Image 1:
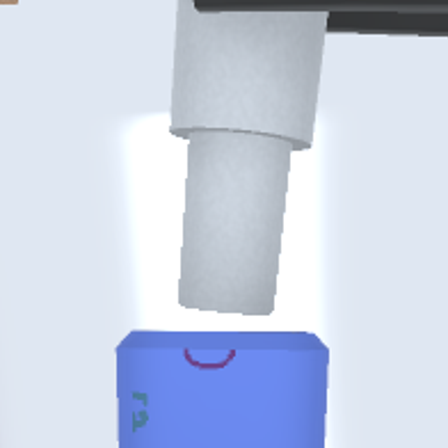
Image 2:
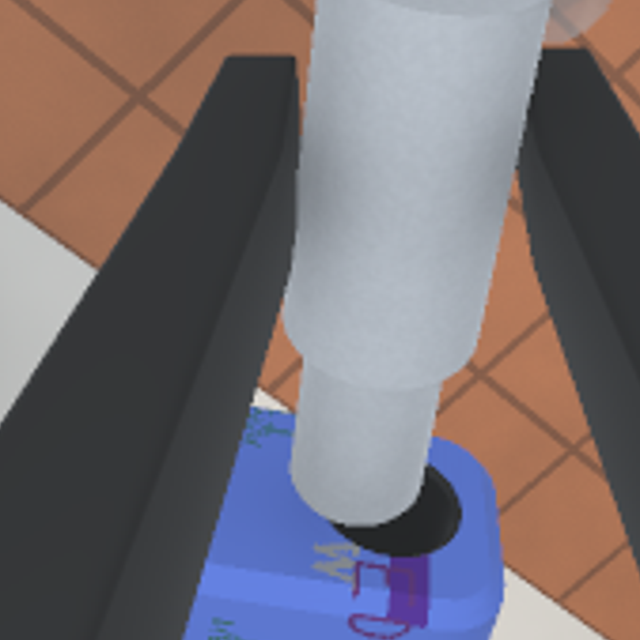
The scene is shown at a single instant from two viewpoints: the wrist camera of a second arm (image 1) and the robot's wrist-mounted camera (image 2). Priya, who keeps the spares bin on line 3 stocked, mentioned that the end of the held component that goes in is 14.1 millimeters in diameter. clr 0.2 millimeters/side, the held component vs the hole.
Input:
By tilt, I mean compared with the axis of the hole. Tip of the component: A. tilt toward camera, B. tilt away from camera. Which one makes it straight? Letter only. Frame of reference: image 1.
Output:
A
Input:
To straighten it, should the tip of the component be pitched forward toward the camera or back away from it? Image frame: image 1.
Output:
The tip should be pitched forward toward the camera.
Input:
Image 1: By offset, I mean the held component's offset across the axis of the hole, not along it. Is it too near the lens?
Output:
Yes
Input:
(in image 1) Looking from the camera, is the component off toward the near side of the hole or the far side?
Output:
Near side
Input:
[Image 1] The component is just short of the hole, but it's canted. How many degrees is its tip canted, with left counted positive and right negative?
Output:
+5°
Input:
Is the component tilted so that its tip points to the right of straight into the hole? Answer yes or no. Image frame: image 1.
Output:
no
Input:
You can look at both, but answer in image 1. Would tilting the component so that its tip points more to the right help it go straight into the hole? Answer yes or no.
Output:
yes
